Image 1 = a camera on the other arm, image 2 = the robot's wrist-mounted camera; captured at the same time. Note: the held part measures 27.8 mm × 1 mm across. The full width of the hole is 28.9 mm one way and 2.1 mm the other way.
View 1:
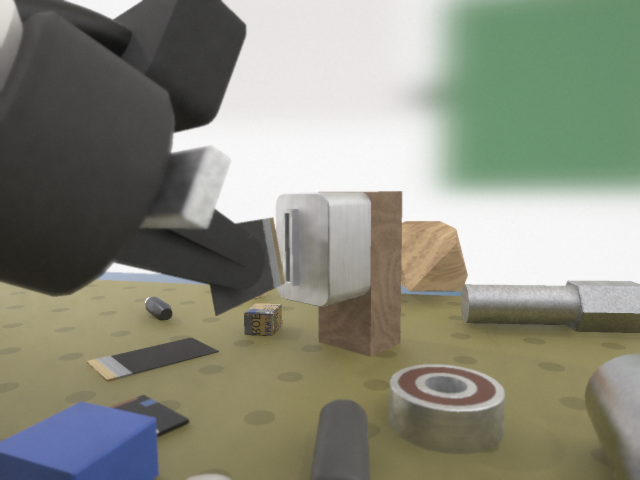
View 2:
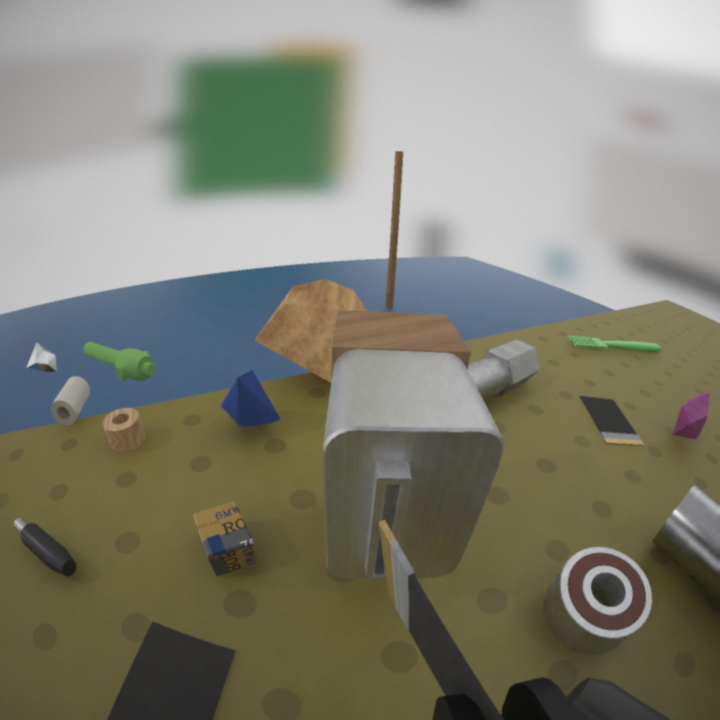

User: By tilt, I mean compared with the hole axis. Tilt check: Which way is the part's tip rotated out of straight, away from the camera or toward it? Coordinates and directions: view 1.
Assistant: The tip is rotated 20.6° away from the camera.

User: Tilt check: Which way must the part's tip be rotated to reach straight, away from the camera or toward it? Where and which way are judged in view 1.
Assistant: The tip must be rotated 20.6° toward the camera.

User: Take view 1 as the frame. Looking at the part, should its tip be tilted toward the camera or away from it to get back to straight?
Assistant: toward

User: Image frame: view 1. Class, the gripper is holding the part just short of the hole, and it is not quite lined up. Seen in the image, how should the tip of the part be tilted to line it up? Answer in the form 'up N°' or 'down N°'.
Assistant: down 4.3°

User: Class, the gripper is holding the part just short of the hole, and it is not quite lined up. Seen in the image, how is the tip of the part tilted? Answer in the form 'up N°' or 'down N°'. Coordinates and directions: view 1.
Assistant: up 4.3°

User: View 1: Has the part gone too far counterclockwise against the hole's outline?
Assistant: Yes

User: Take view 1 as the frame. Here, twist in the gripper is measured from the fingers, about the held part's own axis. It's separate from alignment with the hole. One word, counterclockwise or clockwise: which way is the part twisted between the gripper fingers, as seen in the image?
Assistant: counterclockwise

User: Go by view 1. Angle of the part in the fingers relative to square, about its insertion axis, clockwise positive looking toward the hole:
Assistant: -6.6°
